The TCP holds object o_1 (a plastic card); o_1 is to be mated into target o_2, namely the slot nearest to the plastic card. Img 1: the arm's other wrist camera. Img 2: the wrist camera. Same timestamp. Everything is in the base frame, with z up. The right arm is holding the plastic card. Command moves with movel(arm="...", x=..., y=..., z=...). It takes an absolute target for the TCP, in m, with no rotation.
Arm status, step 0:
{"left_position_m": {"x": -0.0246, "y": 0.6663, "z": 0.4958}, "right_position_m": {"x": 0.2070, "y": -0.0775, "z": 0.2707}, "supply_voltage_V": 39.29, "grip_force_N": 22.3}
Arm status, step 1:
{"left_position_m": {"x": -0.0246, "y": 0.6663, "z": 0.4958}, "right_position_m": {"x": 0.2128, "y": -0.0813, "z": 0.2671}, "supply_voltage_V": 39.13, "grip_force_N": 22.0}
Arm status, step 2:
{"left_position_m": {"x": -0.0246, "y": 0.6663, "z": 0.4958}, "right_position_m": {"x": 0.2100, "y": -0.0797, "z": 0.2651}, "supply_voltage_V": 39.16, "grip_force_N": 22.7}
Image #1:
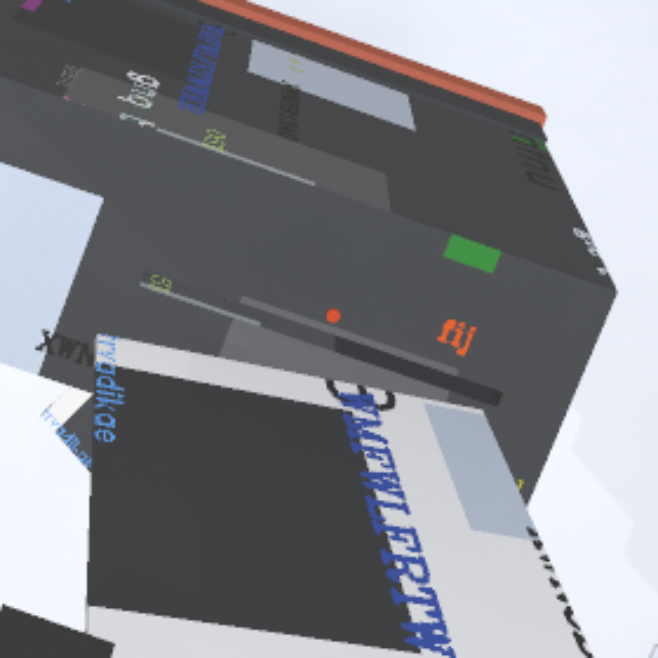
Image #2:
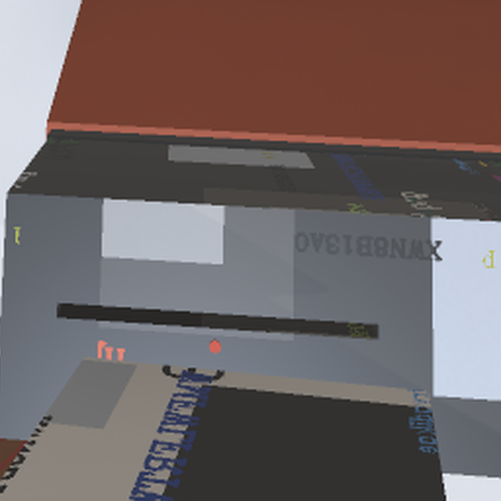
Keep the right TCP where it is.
movel(arm="right", x=0.2100, y=-0.0797, z=0.2651)
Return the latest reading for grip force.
22.7 N
